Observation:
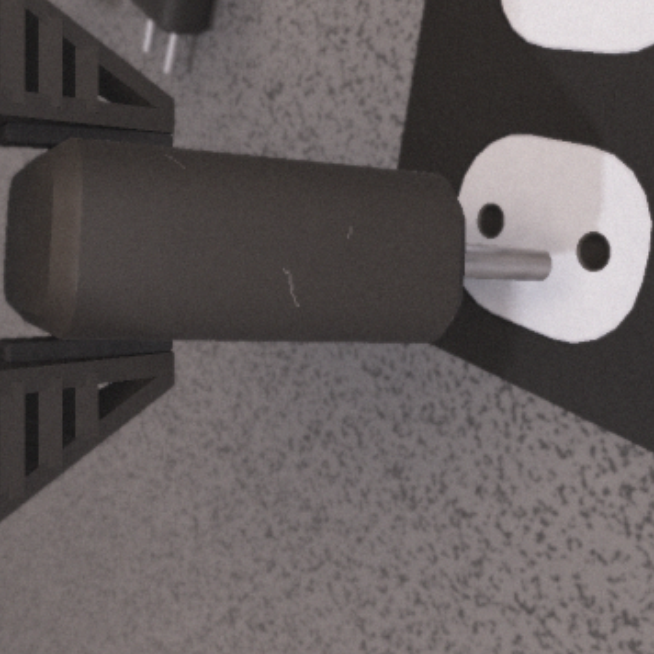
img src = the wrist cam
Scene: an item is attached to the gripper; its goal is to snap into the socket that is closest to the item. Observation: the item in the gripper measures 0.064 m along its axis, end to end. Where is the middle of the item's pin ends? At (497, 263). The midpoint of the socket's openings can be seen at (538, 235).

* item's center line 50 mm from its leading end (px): (148, 244)
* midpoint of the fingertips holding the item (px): (163, 242)
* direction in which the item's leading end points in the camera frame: [0.92, 0.05, 0.39]
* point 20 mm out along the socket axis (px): (439, 234)
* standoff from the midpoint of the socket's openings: 10 mm
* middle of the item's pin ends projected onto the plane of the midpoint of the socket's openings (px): (542, 262)

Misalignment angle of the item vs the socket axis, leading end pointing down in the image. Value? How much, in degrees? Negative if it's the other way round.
3.2

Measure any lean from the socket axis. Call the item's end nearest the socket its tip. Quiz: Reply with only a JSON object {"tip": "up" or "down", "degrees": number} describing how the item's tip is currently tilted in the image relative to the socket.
{"tip": "down", "degrees": 3.2}

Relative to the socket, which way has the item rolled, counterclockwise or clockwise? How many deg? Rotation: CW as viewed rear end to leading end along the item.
counterclockwise, 14.1°

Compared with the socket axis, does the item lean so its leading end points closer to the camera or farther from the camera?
closer

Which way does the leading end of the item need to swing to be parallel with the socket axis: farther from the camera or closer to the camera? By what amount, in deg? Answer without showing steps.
farther, 10.5°

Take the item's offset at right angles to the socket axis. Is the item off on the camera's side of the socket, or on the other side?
the camera's side

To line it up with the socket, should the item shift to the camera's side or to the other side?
the other side

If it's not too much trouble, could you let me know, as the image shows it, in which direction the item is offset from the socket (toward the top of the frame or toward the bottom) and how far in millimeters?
Toward the bottom of the frame, 4 mm

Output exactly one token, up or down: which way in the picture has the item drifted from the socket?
down
